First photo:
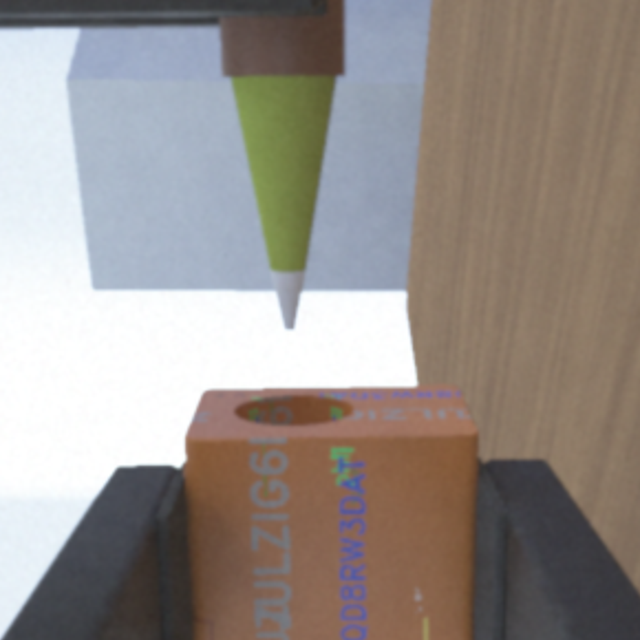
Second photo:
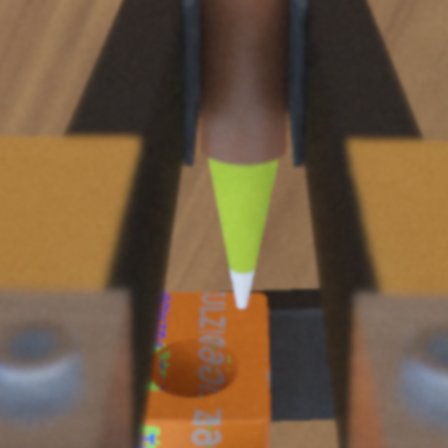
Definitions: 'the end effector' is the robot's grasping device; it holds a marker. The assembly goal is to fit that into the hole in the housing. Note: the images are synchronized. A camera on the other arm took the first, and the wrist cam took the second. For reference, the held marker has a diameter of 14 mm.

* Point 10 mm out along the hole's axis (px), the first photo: [292, 333]
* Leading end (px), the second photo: [241, 305]

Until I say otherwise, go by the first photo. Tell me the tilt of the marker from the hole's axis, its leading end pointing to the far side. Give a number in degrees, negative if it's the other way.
0
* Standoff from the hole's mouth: 12.0 mm
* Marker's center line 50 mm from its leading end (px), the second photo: [245, 21]
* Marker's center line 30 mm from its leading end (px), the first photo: [283, 67]

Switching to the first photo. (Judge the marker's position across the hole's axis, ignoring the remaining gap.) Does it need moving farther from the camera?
Yes.
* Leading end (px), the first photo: [289, 330]
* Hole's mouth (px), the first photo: [294, 409]
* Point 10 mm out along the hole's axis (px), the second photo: [193, 315]
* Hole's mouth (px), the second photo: [193, 366]
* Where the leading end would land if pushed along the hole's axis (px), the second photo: [241, 367]
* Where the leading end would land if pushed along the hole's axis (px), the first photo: [291, 426]
